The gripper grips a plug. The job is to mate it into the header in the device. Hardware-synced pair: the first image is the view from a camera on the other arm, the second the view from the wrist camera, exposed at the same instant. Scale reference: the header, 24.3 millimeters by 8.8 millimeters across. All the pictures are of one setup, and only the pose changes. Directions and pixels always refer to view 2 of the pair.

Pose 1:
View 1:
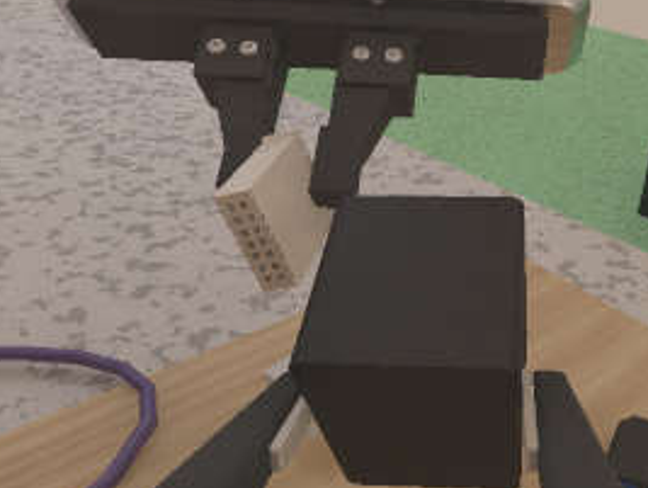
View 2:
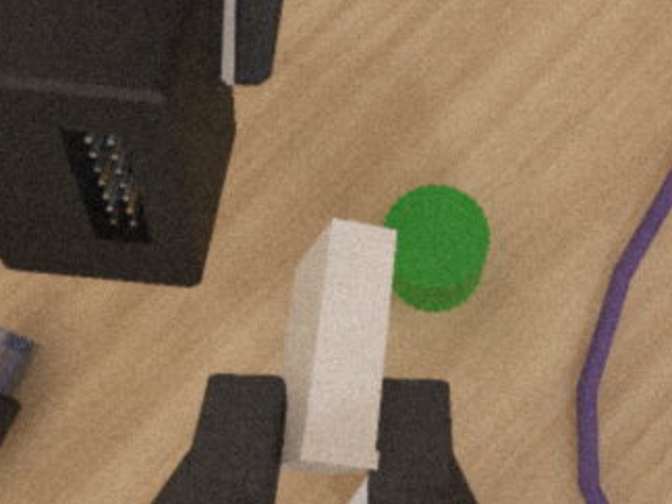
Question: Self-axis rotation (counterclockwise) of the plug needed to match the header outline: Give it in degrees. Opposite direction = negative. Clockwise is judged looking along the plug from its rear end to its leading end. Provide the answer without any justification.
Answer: +14
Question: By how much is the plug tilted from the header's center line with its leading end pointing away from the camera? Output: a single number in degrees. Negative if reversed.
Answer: -17
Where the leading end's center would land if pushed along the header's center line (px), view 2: [344, 219]

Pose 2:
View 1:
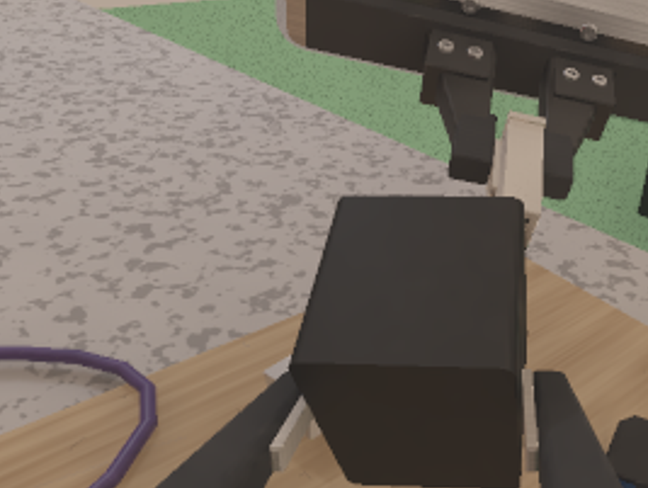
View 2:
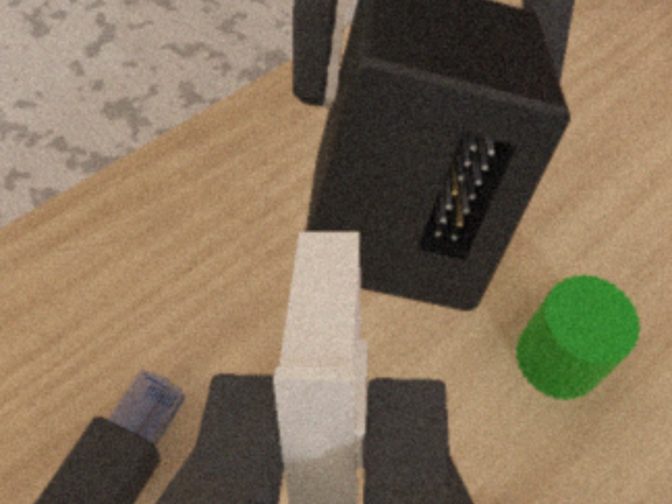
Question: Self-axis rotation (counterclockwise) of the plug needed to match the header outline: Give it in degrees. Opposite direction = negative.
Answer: -15
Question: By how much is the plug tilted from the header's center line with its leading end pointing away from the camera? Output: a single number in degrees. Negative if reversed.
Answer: +3
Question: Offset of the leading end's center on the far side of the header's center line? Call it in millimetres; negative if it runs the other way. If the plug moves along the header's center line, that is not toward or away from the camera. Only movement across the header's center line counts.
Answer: +6.1
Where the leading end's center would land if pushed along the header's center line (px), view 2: [338, 229]

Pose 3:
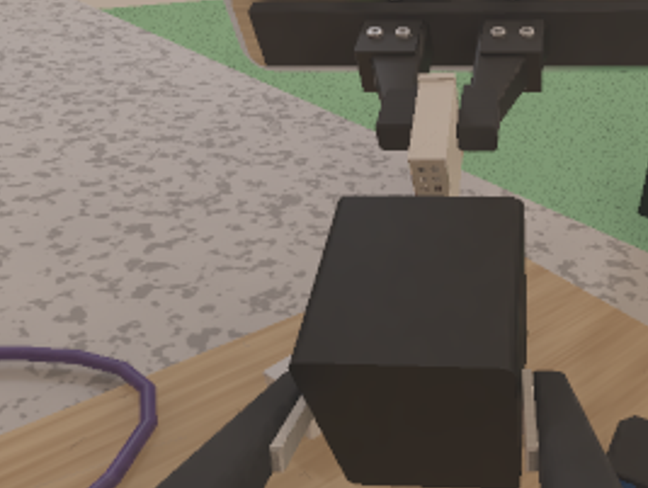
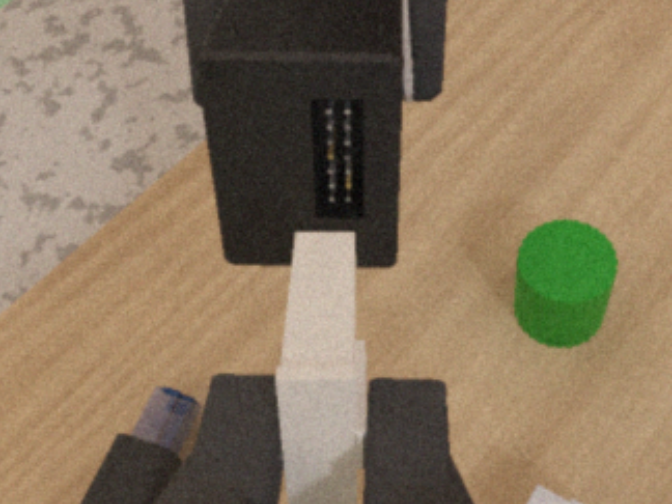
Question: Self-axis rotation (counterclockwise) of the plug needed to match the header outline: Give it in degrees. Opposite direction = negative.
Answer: 0
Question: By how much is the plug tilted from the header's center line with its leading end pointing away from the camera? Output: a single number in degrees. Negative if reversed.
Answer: +2
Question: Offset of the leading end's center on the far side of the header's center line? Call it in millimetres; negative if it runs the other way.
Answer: +7.3
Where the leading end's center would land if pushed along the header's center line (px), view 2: [338, 196]

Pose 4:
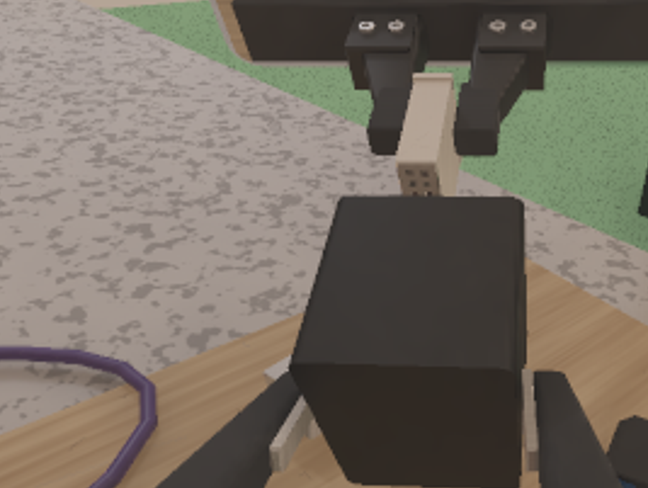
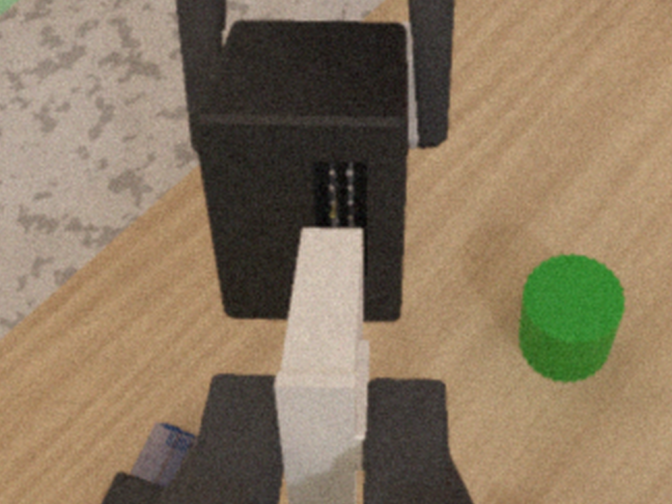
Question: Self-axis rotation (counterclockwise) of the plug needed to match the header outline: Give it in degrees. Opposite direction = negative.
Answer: 0
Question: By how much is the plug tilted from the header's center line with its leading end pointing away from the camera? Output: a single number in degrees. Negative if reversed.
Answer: 0
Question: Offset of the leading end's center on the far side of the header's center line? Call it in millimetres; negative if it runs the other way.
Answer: 0.0
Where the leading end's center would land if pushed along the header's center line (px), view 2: [341, 222]

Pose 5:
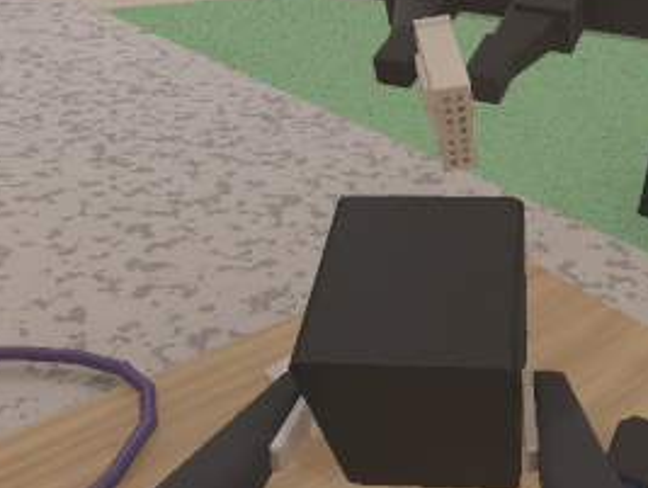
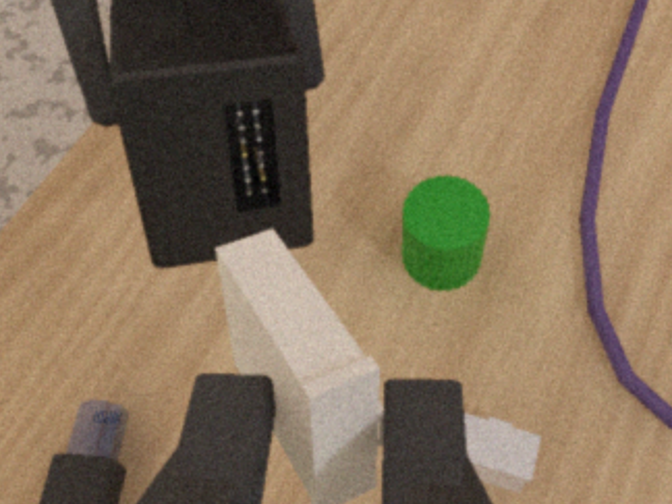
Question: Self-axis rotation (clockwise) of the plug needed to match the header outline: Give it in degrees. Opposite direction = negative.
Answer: 0
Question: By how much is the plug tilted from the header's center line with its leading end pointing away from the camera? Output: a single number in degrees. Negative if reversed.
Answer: -2
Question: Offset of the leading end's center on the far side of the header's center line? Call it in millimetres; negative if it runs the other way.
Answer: -2.0
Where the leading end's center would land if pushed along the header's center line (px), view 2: [225, 154]
